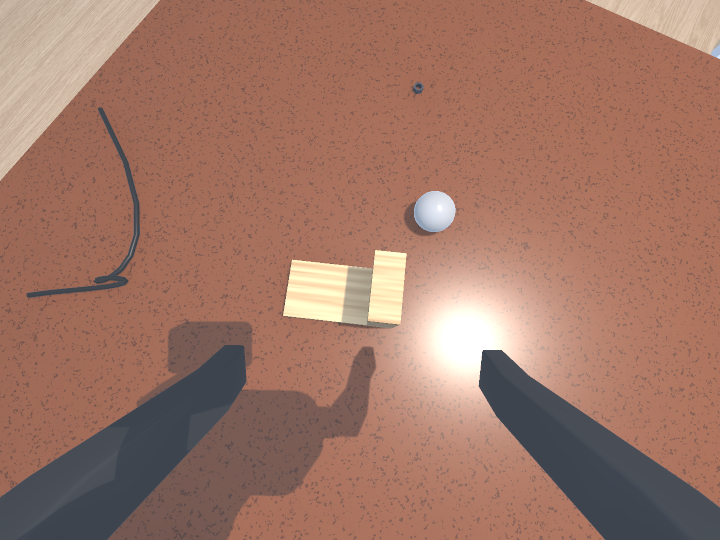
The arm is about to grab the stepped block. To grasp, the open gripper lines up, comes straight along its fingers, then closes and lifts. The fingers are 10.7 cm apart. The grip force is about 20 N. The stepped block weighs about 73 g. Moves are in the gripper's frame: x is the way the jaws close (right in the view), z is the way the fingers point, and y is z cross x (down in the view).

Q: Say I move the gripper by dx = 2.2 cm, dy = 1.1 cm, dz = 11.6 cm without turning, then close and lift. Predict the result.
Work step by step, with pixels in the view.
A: Open fingertips: (324, 304) and (458, 307)
Their height above the table: 4.1 cm
Way in: clear.
The fingers overlap it by 3.5 cm from their tips.
Width at the pads: 2.3 cm
Once gripped, the pads press on it head-on.
Weight: about 73 g
Center of mass: (366, 293)
The pads can hold that.
Answer: It's held firmly, and lifts cleanly.
